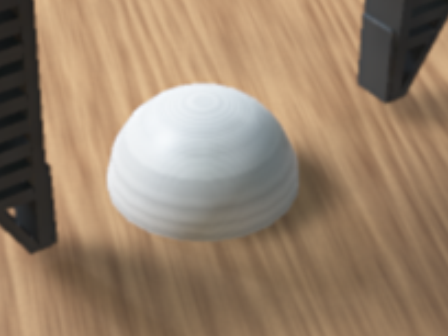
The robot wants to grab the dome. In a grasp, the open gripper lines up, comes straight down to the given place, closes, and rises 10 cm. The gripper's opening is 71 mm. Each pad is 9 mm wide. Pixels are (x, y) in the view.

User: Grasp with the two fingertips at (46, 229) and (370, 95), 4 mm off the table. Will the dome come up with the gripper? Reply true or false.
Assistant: true
